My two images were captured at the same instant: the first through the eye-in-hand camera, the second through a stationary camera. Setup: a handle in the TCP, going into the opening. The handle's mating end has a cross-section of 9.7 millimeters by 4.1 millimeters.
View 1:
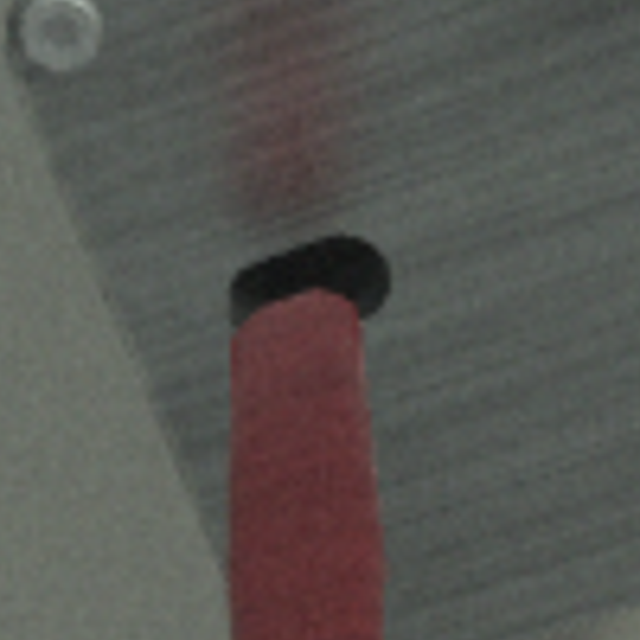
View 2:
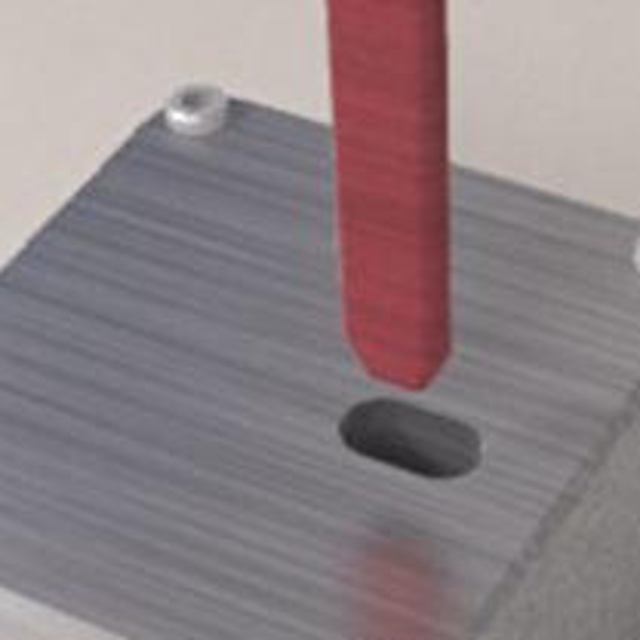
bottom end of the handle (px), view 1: [294, 312]
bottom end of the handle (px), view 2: [398, 376]
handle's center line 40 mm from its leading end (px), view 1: [305, 581]
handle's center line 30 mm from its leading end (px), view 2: [388, 79]
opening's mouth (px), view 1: [308, 292]
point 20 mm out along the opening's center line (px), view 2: [406, 259]
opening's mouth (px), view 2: [411, 438]
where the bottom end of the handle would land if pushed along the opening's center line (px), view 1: [292, 264]
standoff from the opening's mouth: 9.5 mm
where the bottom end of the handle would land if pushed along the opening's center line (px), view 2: [400, 458]
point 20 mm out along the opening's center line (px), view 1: [313, 401]
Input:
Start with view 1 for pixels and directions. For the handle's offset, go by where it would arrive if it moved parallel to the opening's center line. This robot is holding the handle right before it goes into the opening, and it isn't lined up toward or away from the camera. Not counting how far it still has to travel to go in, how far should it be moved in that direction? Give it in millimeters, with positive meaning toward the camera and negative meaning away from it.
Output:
-2.4 mm
